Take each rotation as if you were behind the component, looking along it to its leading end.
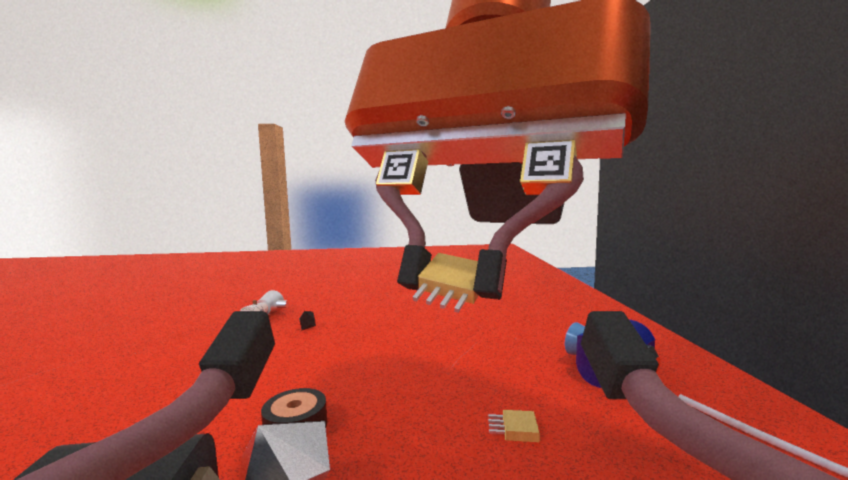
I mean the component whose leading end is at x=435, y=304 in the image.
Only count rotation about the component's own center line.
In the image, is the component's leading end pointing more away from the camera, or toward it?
Toward

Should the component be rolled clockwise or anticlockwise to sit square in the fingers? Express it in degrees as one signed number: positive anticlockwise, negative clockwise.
-9
